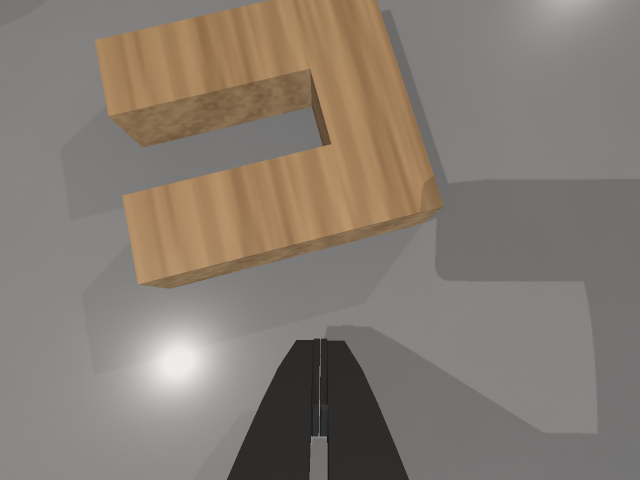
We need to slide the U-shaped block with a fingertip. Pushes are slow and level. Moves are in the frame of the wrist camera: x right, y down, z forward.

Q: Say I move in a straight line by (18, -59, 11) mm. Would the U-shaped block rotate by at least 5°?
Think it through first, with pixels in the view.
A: The push goes from (320, 351) to (372, 168).
In the view, it goes mostly up.
The center of mass is at (278, 133). Projected to the push's height, it's at (277, 126).
The push's line passes right of the center of mass.
Pushing up, right of the center of mass, turns it counterclockwise.
Answer: Yes

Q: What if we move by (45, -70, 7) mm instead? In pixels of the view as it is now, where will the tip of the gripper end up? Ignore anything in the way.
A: (456, 134)

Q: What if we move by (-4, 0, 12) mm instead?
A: (307, 341)

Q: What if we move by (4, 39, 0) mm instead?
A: (332, 476)

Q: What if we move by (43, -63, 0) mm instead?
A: (457, 149)

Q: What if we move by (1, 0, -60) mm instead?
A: (324, 460)
